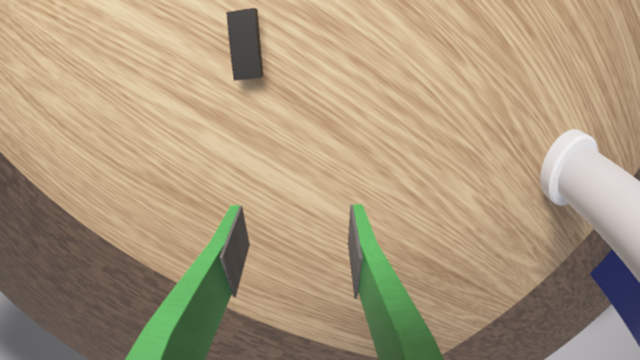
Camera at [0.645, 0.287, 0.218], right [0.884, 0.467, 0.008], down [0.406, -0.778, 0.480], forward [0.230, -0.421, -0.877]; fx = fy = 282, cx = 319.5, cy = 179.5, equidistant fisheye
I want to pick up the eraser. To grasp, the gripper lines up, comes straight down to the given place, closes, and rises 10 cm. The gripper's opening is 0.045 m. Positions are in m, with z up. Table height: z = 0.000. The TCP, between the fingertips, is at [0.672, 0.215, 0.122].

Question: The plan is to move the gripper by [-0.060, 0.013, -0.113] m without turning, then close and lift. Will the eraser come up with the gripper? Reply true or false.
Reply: true

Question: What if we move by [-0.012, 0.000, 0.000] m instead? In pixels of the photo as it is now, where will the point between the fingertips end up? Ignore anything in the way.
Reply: [271, 215]

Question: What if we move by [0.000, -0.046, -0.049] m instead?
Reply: [271, 228]

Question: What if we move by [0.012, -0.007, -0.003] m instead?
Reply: [315, 242]
